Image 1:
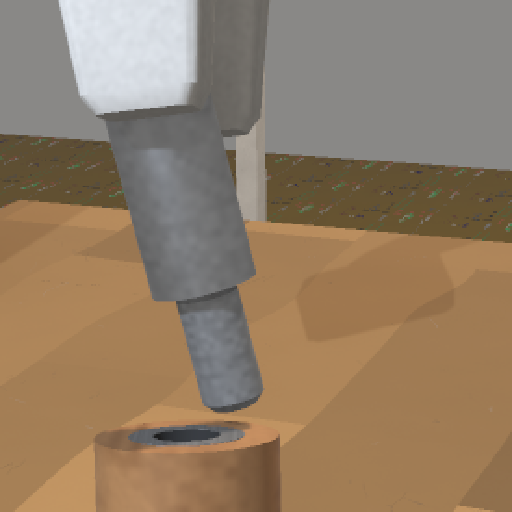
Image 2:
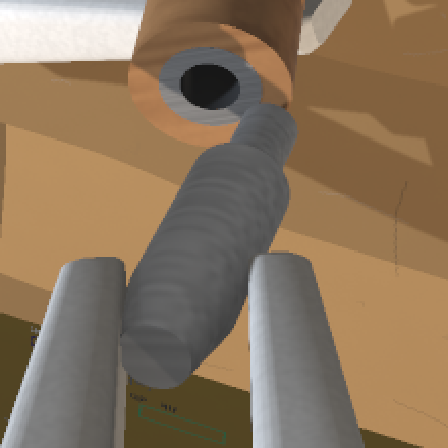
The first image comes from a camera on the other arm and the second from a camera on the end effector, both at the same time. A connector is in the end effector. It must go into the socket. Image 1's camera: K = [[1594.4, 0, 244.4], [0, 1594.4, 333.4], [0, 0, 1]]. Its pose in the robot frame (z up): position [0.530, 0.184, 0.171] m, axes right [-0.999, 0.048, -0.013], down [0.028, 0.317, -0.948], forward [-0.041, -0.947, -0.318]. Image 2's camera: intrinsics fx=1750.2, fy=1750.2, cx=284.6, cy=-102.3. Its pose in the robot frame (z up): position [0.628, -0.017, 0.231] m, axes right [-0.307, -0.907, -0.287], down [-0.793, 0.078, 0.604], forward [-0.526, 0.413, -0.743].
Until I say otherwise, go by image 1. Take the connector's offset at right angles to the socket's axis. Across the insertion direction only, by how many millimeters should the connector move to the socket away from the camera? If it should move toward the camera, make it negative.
-5.0 mm
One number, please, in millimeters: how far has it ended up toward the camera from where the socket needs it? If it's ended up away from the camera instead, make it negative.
-5.0 mm
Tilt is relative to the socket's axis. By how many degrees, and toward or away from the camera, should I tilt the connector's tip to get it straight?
6.0 degrees, toward the camera.
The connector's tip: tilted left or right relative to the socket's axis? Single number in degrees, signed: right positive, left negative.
12.9
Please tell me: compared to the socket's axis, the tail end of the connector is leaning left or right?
Left
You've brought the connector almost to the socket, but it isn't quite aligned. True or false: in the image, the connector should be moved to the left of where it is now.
True
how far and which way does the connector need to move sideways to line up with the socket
4.3 mm left
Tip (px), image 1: (235, 405)
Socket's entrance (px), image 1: (186, 435)
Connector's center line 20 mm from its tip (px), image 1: (178, 183)
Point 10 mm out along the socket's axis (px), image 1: (183, 317)
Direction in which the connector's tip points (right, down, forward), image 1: [0.24, 0.95, 0.22]
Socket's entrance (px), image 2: (210, 86)
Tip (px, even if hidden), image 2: (271, 123)
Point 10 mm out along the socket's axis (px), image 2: (196, 160)
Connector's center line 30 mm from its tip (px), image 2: (174, 317)
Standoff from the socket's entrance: 1.7 mm
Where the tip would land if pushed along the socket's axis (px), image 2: (273, 111)
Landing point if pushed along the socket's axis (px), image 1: (236, 424)
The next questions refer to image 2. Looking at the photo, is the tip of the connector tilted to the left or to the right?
To the right.
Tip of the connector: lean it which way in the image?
Left
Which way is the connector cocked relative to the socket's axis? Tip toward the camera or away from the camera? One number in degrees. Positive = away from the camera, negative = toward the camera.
9.4
